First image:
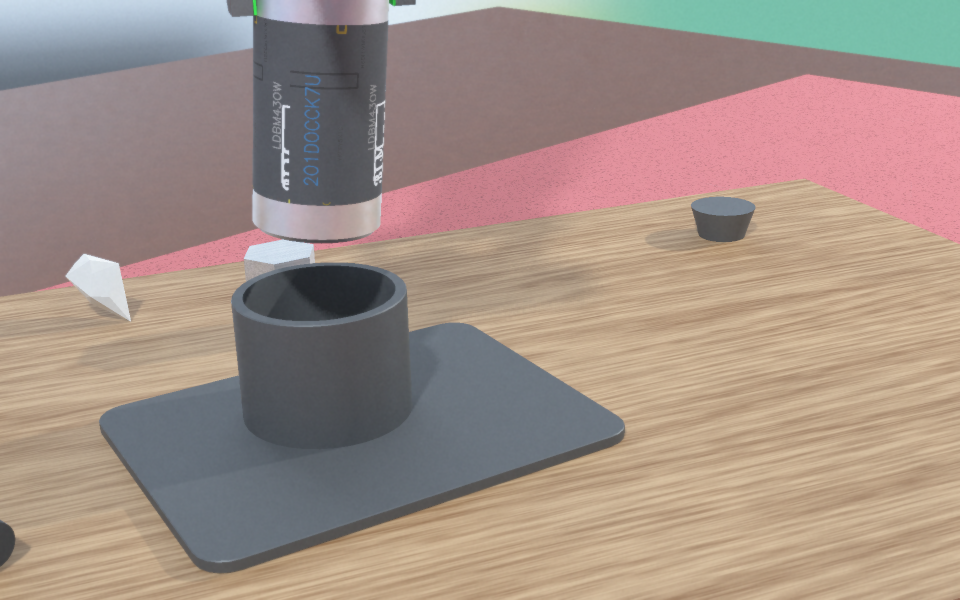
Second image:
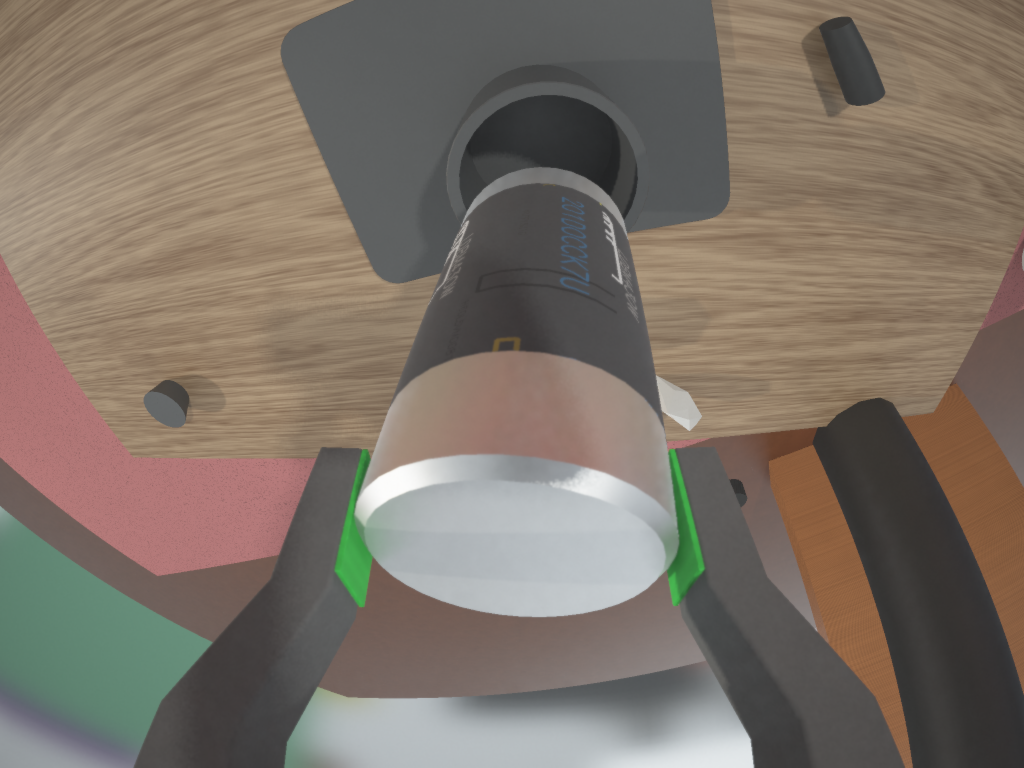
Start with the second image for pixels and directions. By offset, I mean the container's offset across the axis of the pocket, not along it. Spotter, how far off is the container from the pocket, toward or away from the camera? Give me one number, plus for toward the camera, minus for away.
-10 mm
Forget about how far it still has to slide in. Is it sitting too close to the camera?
No
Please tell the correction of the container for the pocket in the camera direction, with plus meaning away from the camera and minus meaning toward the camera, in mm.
-10 mm
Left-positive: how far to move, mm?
-4 mm
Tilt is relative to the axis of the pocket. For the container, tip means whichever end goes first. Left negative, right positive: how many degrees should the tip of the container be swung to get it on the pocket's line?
-5°
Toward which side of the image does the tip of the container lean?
Right
